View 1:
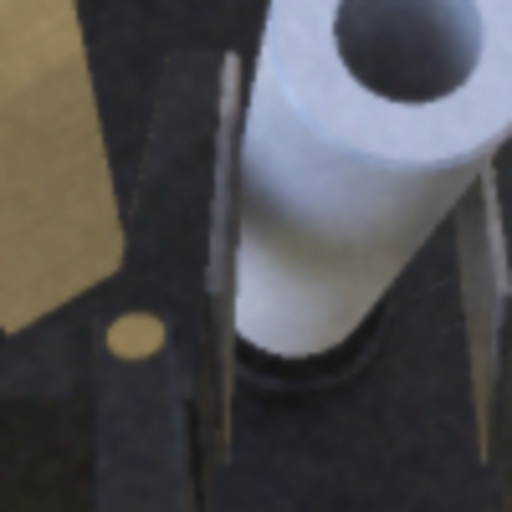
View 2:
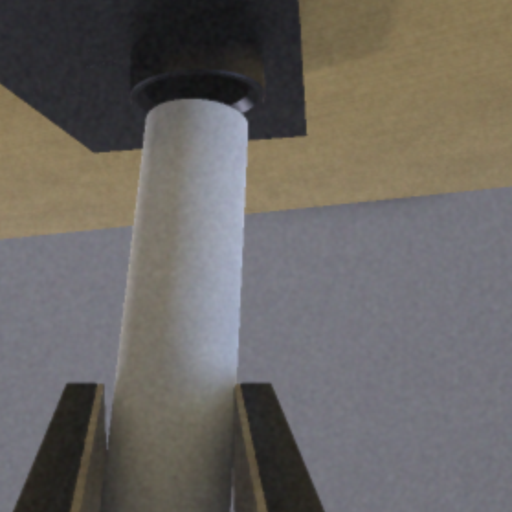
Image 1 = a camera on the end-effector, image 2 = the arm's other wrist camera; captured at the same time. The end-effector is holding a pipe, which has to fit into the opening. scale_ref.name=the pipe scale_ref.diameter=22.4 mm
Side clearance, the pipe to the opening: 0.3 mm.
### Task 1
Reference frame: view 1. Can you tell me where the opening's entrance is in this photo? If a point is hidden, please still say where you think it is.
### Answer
(294, 286)
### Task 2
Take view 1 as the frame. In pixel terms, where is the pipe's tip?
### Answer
(294, 274)
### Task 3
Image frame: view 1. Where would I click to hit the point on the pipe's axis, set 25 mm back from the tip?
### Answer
(311, 240)
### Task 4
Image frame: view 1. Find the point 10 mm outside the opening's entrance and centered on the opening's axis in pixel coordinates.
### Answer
(293, 264)
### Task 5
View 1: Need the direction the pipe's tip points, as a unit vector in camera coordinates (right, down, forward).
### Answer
[-0.09, 0.40, 0.91]
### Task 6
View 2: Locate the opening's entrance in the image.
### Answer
(196, 100)
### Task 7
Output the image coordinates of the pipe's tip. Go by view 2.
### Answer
(196, 125)
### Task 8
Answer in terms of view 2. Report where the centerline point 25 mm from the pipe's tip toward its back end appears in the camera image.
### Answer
(187, 233)
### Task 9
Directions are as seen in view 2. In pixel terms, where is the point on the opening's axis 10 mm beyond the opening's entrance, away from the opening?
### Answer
(197, 143)
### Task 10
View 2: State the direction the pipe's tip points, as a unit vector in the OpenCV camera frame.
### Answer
[0.09, -0.93, 0.35]
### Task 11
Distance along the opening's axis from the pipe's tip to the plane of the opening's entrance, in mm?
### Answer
6.0 mm
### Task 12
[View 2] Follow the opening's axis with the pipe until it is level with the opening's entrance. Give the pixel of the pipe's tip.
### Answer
(196, 100)
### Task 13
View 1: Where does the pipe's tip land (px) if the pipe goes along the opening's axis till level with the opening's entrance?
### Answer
(295, 287)
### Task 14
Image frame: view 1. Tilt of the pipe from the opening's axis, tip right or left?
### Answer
left
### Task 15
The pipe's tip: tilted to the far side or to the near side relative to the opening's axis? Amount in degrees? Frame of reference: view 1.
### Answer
8° to the far side
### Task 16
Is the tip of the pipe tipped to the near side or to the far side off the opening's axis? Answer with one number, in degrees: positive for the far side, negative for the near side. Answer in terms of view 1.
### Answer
8
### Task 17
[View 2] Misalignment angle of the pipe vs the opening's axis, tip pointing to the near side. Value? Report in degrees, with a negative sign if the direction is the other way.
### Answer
-8
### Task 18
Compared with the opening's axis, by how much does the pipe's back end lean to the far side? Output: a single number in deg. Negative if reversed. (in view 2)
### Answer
-8
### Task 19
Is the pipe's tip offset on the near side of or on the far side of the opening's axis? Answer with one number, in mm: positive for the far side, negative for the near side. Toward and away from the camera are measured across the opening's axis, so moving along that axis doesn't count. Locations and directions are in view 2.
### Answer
-0.2
